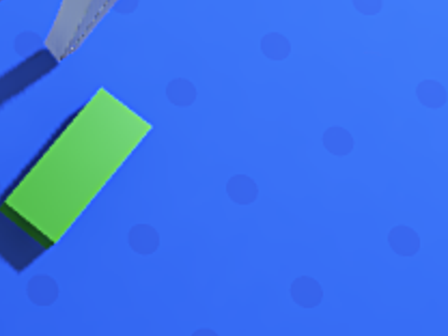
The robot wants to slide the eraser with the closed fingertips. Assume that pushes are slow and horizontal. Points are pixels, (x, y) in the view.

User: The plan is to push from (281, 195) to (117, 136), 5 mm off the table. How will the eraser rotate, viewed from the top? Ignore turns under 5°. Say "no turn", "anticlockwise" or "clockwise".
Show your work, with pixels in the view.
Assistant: In the view, it goes mostly left.
The center of mass is at (74, 168).
The push's line passes above the center of mass.
Pushing left, above the center of mass, turns it counterclockwise.
Answer: anticlockwise
